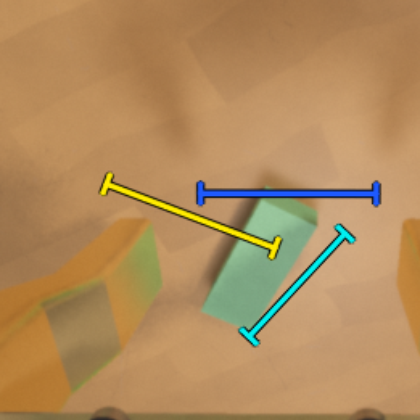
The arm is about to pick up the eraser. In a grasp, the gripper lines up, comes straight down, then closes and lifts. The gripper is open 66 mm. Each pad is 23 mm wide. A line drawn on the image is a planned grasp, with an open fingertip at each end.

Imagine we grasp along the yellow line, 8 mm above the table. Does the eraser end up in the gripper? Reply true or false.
false
